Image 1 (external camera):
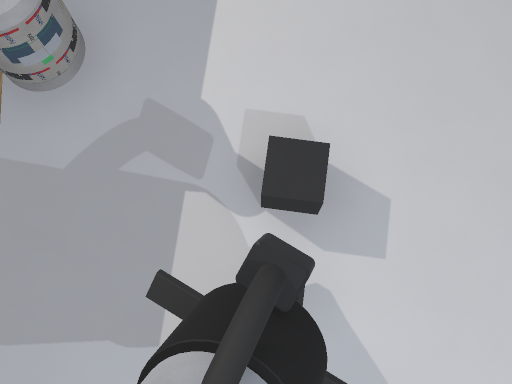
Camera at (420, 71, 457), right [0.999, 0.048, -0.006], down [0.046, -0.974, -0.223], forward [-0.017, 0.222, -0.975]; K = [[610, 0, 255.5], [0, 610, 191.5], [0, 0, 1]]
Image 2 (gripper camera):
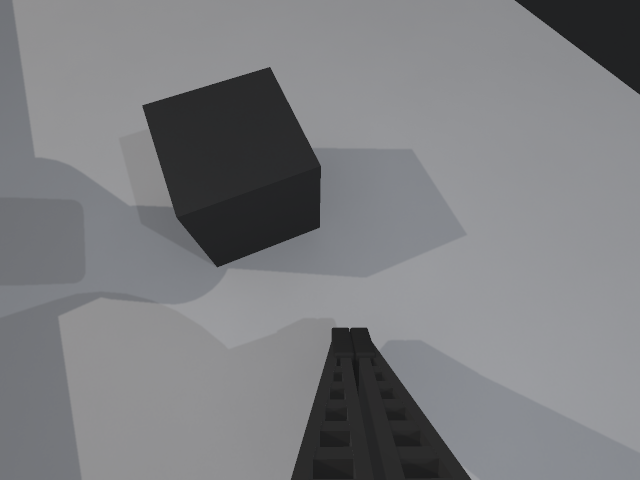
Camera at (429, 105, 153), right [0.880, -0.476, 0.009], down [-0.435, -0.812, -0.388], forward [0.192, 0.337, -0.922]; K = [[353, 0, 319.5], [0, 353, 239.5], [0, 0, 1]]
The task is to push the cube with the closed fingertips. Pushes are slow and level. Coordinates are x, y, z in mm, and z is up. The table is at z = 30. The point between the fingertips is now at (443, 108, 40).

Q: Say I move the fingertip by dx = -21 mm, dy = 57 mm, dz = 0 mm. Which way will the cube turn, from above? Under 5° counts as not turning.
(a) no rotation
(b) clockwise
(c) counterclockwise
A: b

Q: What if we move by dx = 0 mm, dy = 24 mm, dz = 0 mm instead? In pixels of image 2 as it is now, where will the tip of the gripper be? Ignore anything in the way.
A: (311, 286)

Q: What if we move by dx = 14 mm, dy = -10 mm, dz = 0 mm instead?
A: (403, 362)
